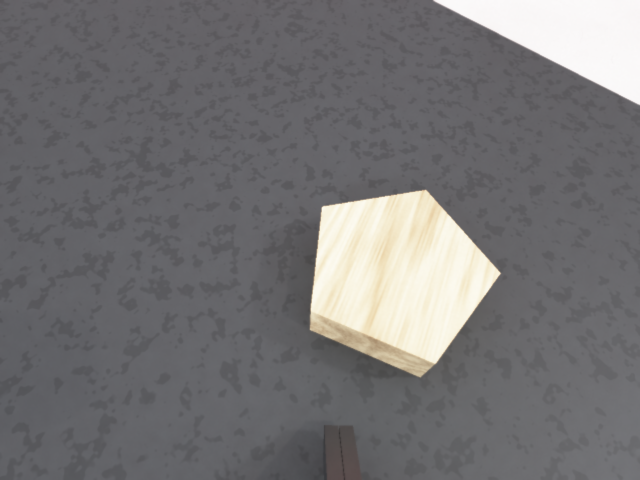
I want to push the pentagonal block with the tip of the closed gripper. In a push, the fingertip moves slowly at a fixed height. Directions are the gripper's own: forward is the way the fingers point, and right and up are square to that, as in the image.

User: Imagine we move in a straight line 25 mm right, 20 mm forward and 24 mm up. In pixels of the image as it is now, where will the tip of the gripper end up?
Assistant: (409, 337)

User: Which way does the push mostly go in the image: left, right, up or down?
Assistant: up

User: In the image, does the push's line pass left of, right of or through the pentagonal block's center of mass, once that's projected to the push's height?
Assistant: Right of it

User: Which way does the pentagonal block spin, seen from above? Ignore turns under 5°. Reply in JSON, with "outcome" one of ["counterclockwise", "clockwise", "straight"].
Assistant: {"outcome": "counterclockwise"}
